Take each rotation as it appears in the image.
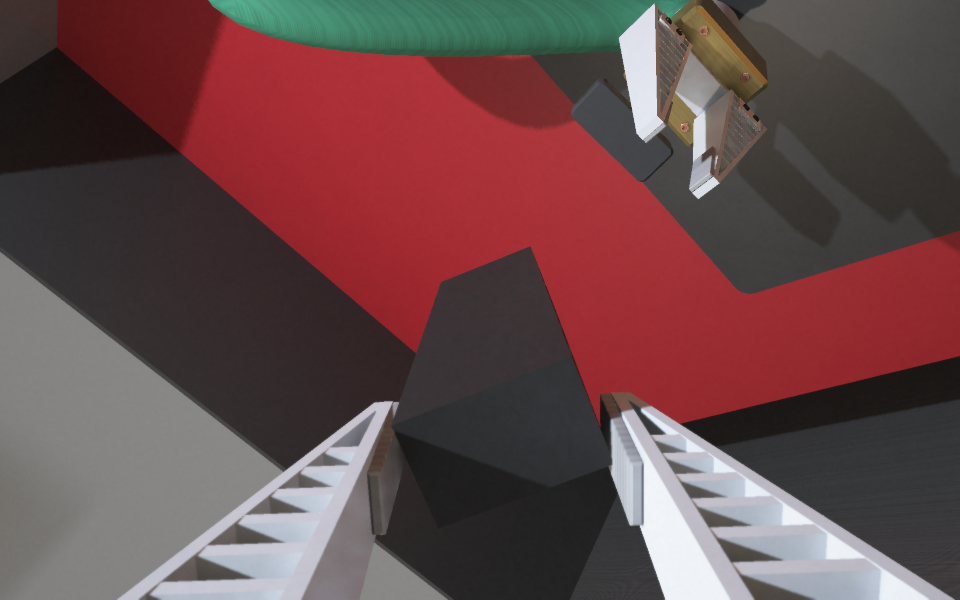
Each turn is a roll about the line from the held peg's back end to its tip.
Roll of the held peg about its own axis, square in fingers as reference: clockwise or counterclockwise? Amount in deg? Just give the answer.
Counterclockwise, 20°

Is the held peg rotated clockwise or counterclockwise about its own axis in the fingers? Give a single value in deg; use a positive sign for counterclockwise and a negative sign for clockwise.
20
